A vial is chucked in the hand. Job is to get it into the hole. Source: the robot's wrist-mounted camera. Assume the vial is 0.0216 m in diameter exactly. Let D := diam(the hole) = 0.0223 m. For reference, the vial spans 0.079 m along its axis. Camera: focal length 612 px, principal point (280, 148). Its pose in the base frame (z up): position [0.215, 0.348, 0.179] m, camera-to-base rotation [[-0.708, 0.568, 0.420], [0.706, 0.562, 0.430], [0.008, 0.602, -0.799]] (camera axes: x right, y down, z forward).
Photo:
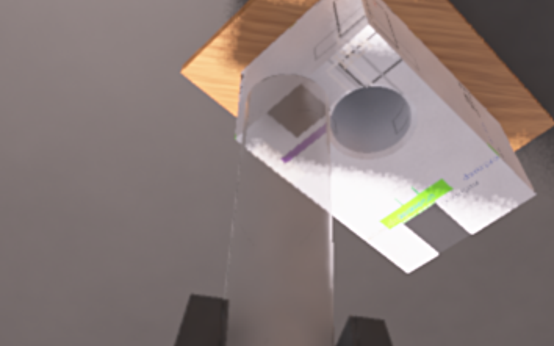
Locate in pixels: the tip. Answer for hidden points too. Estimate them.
(287, 103)
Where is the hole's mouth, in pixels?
(371, 123)
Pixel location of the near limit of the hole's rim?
(368, 89)
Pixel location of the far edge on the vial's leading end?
(293, 129)
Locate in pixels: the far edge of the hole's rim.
(373, 155)
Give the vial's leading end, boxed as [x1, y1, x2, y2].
[250, 74, 325, 129]
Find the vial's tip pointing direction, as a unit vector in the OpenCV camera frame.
[0.04, -0.74, 0.67]
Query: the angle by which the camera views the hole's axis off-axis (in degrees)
35.7
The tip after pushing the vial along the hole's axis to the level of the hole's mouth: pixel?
(287, 97)
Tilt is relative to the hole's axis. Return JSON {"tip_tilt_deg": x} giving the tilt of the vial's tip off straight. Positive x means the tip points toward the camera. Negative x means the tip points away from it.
{"tip_tilt_deg": 10.0}
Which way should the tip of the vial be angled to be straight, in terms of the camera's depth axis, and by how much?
Away from the camera, 10.0°
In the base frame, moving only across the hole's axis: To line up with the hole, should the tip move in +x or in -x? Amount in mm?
10.0 mm -x
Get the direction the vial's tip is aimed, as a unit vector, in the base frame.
[-0.16, -0.09, -0.98]
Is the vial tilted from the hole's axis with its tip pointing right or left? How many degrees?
4.5° right
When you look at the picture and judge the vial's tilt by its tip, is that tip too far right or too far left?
The tip is too far right.
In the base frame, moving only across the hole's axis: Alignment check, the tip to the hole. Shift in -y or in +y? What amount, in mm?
22.3 mm +y
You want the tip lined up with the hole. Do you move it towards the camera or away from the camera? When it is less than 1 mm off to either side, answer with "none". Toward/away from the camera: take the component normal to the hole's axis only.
away
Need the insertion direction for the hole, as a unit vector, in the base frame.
[0.00, 0.00, -1.00]
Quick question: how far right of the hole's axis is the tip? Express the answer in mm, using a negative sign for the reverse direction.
-21.2
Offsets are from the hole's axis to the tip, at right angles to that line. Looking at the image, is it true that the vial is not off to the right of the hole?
Yes
